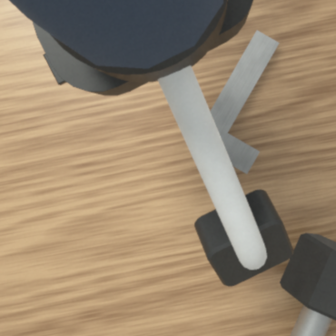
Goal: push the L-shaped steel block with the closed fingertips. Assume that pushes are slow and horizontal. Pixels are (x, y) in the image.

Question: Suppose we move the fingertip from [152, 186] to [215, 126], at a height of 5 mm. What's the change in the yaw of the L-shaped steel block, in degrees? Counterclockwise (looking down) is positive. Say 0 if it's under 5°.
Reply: 0
